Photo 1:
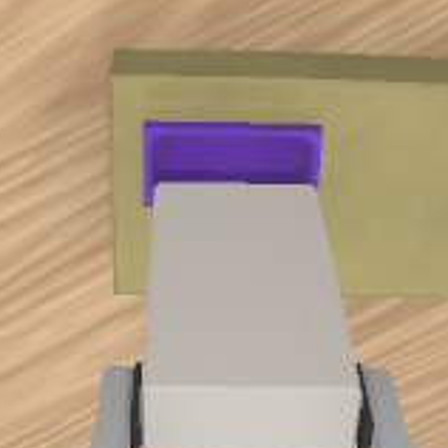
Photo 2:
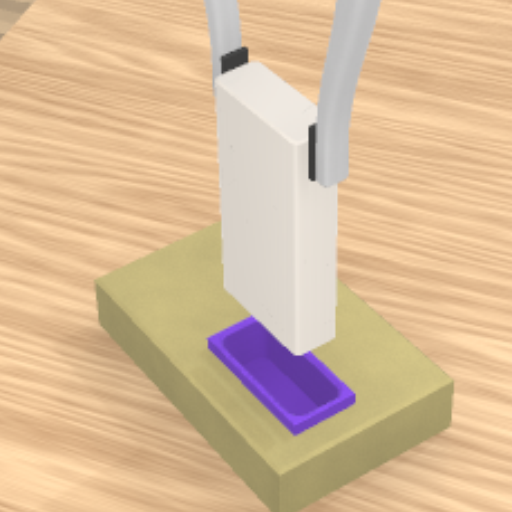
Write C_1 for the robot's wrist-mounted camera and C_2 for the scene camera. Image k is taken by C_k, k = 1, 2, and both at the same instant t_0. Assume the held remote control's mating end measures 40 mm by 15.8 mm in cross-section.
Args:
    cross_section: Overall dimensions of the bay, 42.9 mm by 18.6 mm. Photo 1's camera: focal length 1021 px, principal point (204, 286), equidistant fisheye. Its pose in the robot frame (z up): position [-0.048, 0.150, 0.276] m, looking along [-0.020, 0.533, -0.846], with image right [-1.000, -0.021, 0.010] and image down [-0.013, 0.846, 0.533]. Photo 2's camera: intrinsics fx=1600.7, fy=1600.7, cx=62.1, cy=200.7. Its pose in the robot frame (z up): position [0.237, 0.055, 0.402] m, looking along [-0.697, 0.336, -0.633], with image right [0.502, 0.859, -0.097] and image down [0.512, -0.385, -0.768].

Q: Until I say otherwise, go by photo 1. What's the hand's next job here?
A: It's lined up and straight, so slide it straight in.
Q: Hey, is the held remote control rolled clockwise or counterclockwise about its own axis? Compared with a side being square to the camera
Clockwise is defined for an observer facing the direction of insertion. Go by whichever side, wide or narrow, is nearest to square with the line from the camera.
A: Clockwise
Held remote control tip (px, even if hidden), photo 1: (234, 210)
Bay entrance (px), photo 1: (231, 169)
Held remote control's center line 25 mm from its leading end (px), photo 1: (238, 261)
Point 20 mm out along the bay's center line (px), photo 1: (234, 204)
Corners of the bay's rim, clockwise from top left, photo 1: (152, 137), (313, 140), (308, 202), (152, 199)
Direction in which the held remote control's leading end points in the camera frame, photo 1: [-0.01, -0.53, 0.85]
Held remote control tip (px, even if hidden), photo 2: (278, 311)
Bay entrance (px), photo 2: (279, 364)
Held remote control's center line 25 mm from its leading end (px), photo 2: (277, 252)
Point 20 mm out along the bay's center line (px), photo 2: (278, 319)
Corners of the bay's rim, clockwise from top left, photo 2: (217, 338), (263, 315), (344, 391), (296, 416)
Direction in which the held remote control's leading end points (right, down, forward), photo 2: [0.10, 0.77, 0.63]
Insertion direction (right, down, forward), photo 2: [0.10, 0.77, 0.63]
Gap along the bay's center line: 23.3 mm
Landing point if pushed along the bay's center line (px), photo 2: (279, 364)
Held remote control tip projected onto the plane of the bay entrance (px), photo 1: (231, 169)
